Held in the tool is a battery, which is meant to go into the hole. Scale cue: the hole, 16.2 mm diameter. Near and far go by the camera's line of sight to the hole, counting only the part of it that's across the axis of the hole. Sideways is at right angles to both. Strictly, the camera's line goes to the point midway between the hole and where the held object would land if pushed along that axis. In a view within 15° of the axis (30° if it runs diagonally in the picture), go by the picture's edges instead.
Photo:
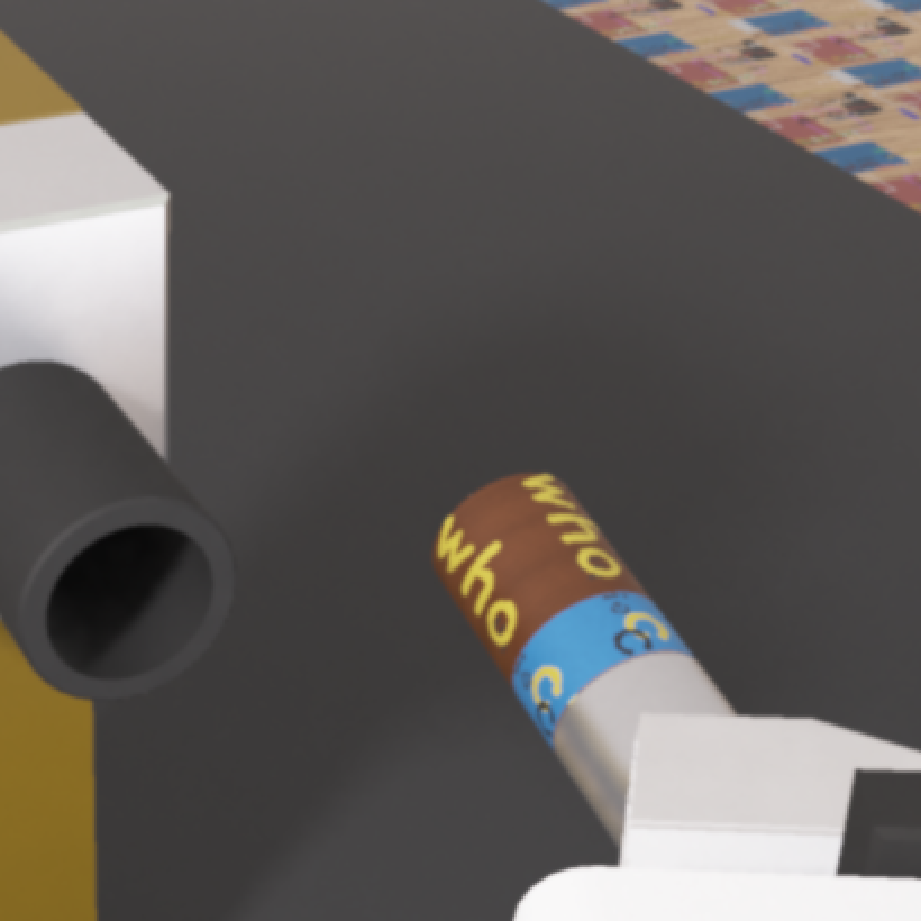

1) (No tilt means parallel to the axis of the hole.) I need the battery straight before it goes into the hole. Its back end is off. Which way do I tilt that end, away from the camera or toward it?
Toward the camera.

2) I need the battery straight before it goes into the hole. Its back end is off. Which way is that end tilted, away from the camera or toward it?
Away from the camera.

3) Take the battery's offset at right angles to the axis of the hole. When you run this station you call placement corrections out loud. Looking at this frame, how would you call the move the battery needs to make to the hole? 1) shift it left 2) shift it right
1

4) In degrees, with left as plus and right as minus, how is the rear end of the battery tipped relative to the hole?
+8°

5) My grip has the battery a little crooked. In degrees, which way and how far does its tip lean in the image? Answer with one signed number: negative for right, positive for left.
-8°
